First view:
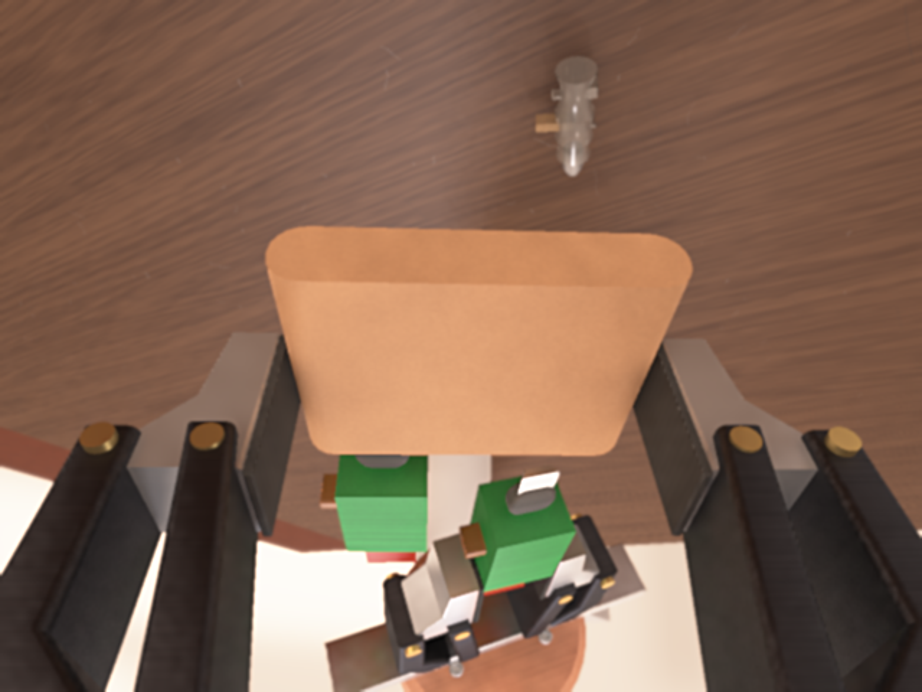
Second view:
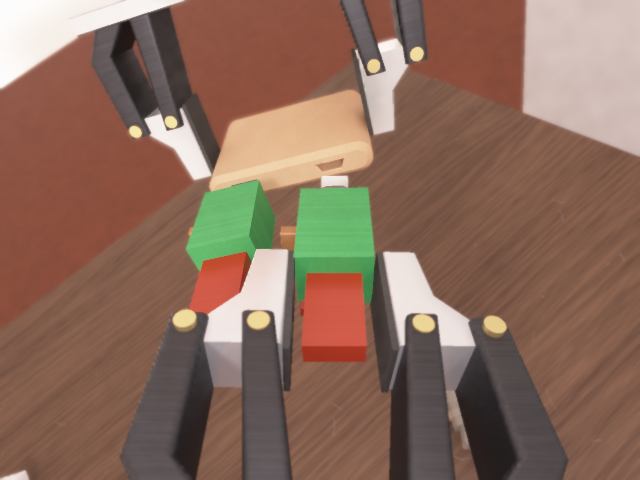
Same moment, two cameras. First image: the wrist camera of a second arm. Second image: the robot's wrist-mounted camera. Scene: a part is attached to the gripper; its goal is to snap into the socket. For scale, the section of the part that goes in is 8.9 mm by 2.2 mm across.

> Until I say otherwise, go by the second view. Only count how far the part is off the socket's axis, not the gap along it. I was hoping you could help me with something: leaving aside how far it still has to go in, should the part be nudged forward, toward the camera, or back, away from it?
back
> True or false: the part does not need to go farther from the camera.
False
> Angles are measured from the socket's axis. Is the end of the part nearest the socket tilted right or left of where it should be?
right
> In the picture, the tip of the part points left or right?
right
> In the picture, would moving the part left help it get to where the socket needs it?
Yes
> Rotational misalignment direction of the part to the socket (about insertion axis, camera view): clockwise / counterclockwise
clockwise
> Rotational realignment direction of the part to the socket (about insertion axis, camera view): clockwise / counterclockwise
counterclockwise
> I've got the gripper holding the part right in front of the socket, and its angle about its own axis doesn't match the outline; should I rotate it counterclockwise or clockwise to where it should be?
Rotate it 13° counterclockwise.
